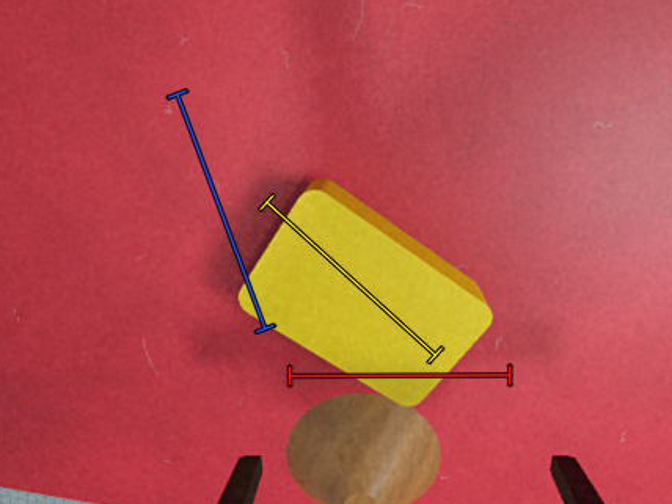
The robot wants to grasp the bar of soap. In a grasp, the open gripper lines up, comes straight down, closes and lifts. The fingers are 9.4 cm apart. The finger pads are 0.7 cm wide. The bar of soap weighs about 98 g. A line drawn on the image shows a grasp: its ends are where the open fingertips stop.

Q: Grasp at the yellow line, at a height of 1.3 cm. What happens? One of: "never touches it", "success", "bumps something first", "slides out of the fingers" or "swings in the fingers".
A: bumps something first
